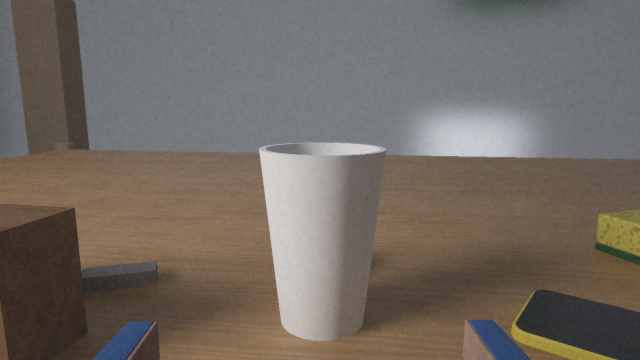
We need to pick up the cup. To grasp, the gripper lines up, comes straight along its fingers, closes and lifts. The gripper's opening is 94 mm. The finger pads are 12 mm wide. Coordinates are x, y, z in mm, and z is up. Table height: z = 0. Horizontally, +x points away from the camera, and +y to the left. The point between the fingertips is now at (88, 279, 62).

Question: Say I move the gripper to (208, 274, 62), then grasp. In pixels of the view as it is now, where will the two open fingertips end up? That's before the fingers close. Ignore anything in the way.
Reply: (243, 228) and (403, 228)

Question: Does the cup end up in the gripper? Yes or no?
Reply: Yes

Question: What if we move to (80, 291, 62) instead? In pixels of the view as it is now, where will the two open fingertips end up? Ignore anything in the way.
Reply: (108, 357) and (431, 354)

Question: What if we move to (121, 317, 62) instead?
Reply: (92, 293) and (338, 291)
